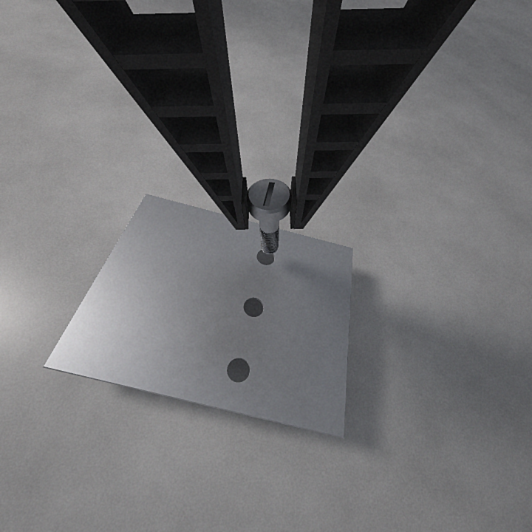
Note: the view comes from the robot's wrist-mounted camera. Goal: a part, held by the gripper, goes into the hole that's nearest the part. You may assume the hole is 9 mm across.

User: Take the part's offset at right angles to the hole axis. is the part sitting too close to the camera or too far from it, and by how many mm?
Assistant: too close to the camera, 1.3 mm

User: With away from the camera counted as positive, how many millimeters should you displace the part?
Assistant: 1.3 mm

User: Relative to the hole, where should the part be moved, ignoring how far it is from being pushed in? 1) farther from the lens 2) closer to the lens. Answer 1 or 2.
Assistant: 1

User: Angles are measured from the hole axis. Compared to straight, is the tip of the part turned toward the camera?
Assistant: No

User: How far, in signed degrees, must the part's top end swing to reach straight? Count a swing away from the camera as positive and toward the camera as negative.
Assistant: +4°

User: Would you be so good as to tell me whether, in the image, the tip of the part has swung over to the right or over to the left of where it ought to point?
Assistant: It has swung 9° over to the right.

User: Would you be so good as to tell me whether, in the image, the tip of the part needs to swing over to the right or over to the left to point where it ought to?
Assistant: It needs to swing 9° over to the left.

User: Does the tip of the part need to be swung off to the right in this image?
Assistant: No.
